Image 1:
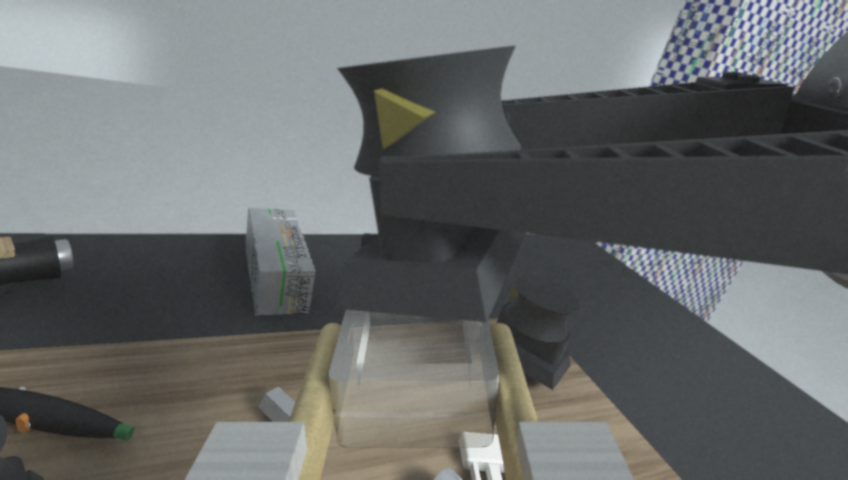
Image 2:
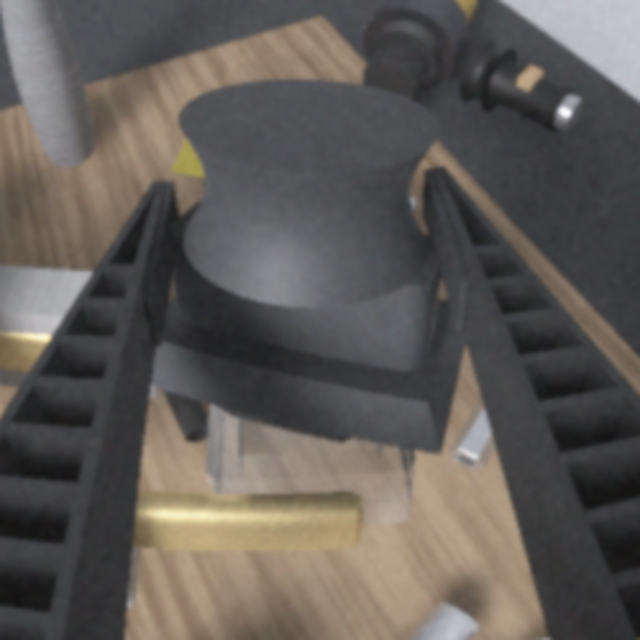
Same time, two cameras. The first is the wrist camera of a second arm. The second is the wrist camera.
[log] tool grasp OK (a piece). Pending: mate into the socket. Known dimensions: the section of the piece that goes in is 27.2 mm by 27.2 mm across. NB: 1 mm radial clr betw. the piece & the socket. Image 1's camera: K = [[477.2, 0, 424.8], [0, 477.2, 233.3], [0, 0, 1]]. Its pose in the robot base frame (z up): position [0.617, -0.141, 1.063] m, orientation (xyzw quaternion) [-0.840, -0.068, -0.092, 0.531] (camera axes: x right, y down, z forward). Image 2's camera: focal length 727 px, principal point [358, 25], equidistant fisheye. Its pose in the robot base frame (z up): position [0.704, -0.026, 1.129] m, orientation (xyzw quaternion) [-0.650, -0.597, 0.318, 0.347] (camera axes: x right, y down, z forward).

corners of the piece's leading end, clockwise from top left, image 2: [270, 352], [368, 373], [341, 443], [231, 416]
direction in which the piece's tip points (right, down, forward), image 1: [0.12, 0.93, 0.35]
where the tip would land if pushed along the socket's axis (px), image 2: [306, 434]
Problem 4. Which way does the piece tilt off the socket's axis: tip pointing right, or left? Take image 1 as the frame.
right
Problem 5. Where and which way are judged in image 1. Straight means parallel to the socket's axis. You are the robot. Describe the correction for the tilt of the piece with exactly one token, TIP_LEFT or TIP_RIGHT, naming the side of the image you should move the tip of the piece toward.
TIP_LEFT
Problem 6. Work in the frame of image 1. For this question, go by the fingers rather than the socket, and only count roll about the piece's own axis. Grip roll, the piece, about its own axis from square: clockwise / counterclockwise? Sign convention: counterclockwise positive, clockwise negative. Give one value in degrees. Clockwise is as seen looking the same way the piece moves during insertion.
-20
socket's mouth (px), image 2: [306, 399]
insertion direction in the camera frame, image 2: [0.01, 0.93, 0.36]
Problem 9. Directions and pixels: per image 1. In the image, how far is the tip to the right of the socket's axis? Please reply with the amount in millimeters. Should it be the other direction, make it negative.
+9.9
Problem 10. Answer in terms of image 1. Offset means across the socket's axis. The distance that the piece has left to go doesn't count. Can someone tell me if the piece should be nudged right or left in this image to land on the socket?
It should be nudged left.
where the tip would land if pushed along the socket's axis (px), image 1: [450, 329]
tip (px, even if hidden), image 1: [451, 288]
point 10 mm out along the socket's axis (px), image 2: [304, 370]
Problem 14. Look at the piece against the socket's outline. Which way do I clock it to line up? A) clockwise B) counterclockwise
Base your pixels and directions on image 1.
B
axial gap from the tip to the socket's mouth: 13.5 mm
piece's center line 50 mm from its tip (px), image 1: [430, 97]
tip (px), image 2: [303, 395]
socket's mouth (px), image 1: [415, 328]
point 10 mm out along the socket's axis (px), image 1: [415, 298]
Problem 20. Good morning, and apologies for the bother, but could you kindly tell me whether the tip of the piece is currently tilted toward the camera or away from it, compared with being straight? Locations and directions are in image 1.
Toward
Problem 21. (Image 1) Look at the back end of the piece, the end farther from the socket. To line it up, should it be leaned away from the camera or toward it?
Toward it
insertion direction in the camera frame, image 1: [0.00, 0.91, 0.42]
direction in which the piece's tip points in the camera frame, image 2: [-0.05, 0.97, 0.24]
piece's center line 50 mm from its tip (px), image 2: [307, 168]
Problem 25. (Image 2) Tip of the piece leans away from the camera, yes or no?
No
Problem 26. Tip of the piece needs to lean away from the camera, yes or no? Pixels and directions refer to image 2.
Yes
